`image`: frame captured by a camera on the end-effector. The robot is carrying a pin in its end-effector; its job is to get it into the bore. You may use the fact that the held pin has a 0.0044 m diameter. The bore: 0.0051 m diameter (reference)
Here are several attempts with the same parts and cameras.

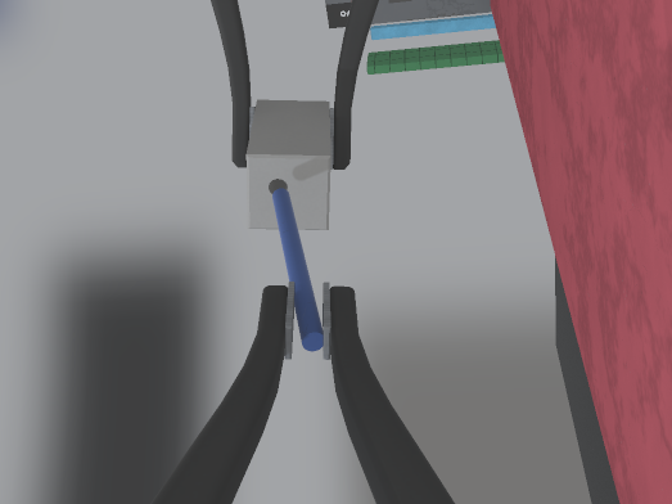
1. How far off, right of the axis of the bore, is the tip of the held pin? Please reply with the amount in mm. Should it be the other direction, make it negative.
0.9

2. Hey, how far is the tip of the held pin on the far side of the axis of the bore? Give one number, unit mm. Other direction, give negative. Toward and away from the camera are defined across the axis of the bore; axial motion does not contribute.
-1.5

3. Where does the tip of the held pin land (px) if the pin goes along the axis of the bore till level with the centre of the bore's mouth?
[282, 182]

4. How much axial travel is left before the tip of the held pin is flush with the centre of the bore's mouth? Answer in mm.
7.3 mm

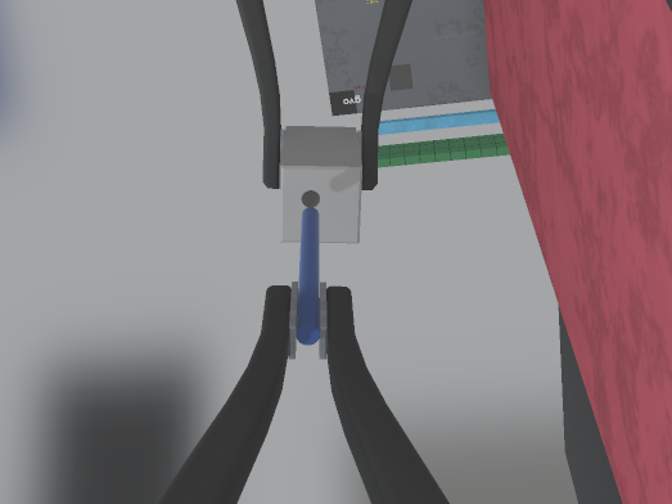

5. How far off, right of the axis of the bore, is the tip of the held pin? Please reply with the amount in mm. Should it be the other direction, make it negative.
0.0

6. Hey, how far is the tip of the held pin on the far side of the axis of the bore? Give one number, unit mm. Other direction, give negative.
0.0

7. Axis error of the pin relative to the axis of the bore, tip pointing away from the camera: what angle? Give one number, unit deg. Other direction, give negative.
0

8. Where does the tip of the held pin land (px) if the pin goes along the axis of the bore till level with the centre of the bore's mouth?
[310, 199]

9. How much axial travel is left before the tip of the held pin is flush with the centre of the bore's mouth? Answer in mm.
11.1 mm

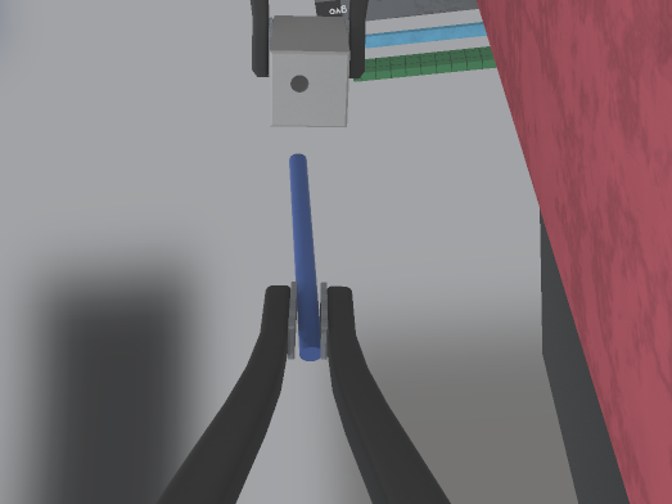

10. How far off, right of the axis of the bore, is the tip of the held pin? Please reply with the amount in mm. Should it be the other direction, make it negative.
-0.3

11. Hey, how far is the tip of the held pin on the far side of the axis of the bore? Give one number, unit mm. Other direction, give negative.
9.9

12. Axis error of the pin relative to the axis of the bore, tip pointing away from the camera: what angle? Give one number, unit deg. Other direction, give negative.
-15

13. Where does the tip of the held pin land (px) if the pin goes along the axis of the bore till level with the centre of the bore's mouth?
[298, 117]

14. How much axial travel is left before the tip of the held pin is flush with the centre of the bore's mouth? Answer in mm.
29.0 mm

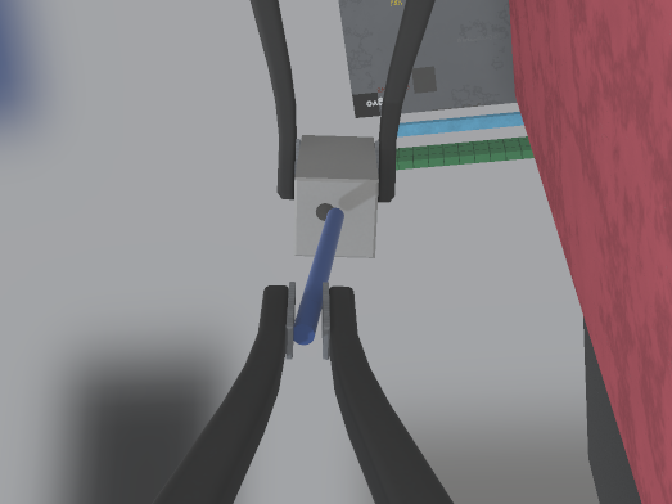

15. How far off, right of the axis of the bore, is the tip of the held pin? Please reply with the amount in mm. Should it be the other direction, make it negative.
2.7

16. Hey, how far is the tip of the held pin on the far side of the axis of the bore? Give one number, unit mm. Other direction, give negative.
-1.0

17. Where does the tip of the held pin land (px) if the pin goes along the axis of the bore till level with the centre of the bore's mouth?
[335, 209]

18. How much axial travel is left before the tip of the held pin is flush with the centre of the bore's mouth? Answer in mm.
4.7 mm
